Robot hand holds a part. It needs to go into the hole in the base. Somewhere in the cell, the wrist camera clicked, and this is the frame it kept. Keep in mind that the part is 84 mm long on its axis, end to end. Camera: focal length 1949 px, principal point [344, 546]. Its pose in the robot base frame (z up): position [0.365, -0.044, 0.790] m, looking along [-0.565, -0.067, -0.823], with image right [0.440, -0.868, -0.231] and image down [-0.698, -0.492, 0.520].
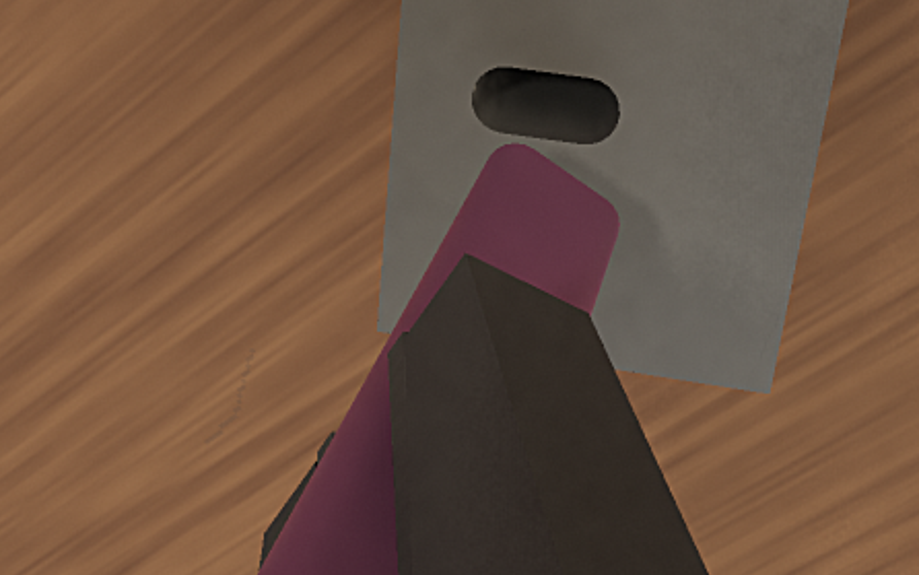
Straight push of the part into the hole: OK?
No. Tilt the part's tail end 2.7 deg farther from the camera, pivoting on its tip. Roll it 27.4 deg counterclockwise, as seen from its tail end. Shift the part 3 mm left and 1 mm closer to the camera. Then slide it straight in.

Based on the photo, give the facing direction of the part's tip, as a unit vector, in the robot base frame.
[-0.04, -0.03, -1.00]

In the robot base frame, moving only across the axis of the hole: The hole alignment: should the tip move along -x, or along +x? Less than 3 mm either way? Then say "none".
none

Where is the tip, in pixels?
[551, 199]

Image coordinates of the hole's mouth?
[545, 105]

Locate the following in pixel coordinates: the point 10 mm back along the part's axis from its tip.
[531, 244]

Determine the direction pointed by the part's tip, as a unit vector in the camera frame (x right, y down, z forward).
[0.23, -0.48, 0.85]

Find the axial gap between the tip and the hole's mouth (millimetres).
14 mm

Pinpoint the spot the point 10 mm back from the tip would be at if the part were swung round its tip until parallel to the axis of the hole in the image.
[531, 251]

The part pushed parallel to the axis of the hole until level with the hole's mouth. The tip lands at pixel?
[576, 136]

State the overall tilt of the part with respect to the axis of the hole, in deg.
2.9 deg
